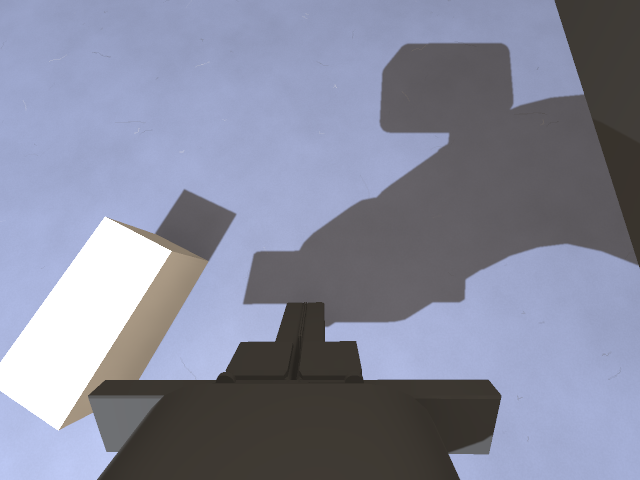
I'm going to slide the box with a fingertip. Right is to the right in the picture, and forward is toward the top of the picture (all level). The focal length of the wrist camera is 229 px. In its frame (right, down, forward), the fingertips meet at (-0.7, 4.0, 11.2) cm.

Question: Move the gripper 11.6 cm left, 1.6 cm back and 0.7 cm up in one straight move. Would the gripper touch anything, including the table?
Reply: Yes.
